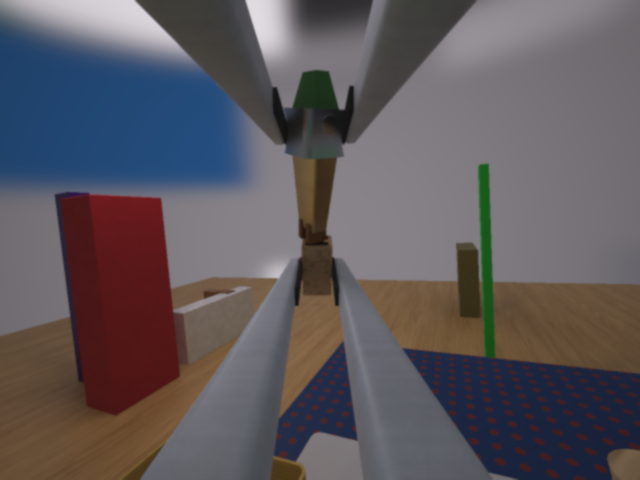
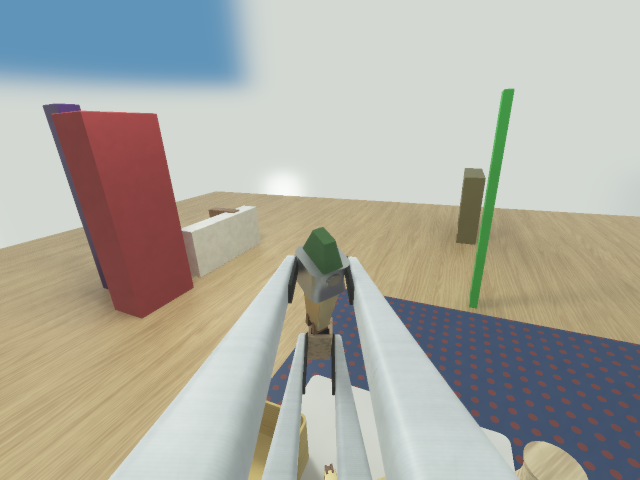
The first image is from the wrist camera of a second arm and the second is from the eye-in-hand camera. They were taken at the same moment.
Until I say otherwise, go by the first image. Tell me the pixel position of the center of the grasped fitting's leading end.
[312, 238]

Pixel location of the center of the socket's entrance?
[316, 240]

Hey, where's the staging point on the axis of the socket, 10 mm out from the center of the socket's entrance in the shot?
[317, 218]

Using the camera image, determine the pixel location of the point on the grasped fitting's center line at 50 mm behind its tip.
[314, 109]

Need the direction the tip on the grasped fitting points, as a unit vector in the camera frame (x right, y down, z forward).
[-0.03, 0.91, 0.41]

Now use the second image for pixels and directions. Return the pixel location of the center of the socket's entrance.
[320, 326]

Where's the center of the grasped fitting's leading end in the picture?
[316, 325]

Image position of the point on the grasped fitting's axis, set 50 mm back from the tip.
[322, 256]

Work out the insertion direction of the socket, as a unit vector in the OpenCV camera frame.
[-0.03, 0.76, 0.66]

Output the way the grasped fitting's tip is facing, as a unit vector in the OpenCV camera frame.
[-0.05, 0.75, 0.65]

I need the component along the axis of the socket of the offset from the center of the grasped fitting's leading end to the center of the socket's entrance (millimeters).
1.0 mm

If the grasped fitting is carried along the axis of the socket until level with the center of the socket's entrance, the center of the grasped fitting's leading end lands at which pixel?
[316, 327]

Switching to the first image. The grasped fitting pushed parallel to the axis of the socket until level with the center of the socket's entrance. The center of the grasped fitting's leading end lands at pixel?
[312, 241]

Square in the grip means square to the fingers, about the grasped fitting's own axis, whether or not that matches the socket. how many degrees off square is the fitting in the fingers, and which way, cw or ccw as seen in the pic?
31° ccw

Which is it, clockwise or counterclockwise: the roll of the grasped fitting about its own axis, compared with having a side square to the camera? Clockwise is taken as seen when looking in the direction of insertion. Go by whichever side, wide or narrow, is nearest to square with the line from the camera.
counterclockwise

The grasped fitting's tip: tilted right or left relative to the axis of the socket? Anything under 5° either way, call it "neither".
neither

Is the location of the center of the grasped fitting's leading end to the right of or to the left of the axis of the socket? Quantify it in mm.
left, 2.0 mm

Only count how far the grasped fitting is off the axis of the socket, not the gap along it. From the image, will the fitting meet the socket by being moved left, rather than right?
No

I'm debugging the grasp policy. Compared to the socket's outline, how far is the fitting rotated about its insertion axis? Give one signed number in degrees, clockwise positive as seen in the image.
-31°

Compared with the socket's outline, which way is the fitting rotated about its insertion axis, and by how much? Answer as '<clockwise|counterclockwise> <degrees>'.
counterclockwise 31
